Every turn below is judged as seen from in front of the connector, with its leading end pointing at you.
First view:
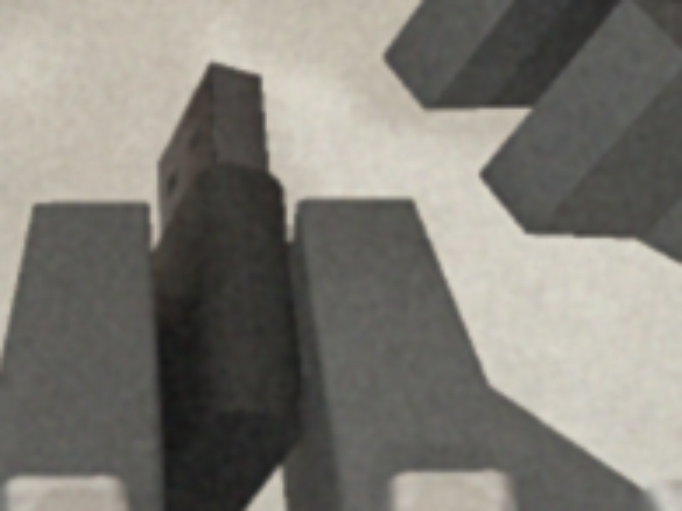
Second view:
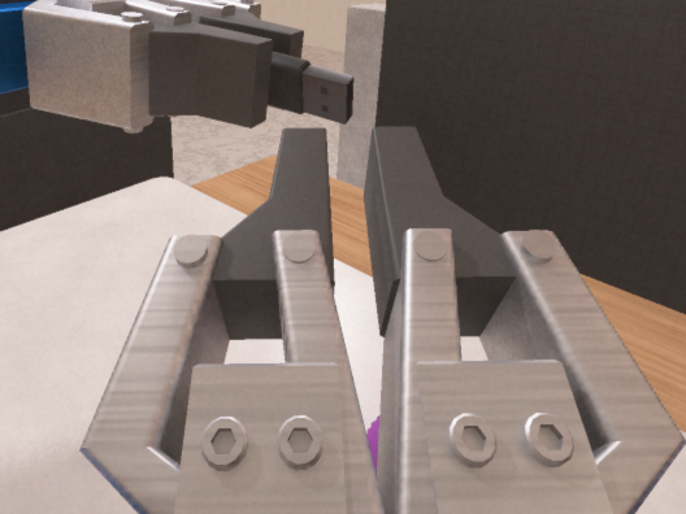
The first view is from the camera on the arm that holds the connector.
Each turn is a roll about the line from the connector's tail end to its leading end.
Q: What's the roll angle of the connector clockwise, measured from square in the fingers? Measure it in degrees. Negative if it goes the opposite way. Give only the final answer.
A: -19
